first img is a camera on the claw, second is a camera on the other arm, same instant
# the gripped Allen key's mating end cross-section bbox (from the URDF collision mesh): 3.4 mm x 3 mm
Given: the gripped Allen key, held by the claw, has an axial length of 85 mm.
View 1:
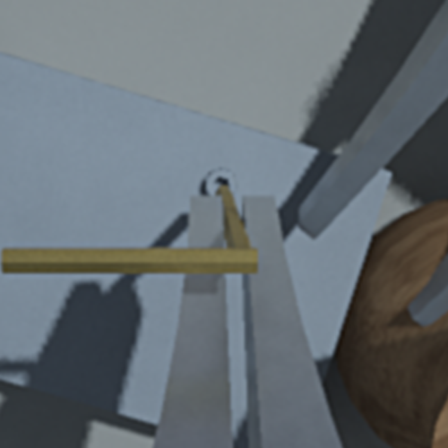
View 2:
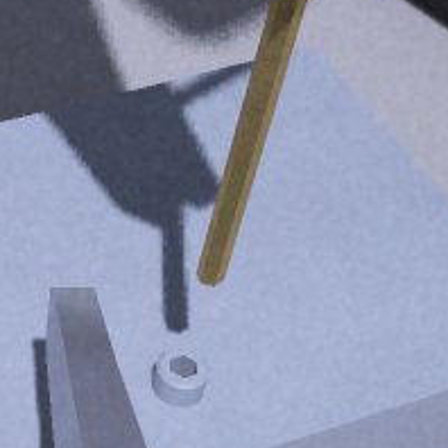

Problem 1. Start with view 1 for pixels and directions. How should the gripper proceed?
Twist the gripped Allen key 17° clockwise, as seen from its back end. Then push it straight in.
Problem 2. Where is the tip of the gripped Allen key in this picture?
x=223, y=192
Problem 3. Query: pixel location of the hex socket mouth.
x=221, y=185
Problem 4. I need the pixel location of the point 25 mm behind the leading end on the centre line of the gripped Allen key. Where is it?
x=227, y=206
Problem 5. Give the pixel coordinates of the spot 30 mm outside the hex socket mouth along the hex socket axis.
x=225, y=200
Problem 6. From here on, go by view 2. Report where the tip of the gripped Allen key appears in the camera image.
x=209, y=277
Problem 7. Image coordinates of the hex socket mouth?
x=183, y=366
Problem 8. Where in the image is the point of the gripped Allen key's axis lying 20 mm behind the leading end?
x=245, y=153
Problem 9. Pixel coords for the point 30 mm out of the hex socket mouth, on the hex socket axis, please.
x=231, y=198
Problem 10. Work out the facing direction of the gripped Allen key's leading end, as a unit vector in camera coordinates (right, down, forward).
[-0.03, 0.64, 0.77]
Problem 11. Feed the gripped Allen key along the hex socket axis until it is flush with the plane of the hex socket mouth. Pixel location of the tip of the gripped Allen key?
x=184, y=367
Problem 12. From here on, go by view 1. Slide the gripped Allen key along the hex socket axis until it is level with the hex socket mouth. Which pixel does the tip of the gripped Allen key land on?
x=221, y=185
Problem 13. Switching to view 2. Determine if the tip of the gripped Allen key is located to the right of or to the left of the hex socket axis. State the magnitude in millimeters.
0.1 mm right
